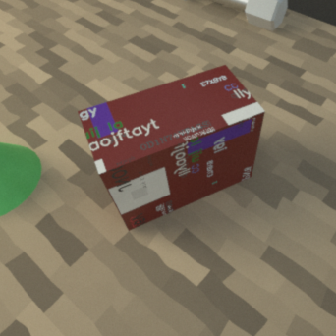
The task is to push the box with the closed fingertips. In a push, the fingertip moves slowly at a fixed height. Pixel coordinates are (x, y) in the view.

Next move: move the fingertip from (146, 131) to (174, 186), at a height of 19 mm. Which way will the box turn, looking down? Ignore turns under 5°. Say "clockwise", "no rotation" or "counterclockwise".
counterclockwise

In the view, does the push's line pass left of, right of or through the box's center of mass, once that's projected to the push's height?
Left of it

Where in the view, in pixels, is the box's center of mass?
(176, 148)

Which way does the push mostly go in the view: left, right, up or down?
down
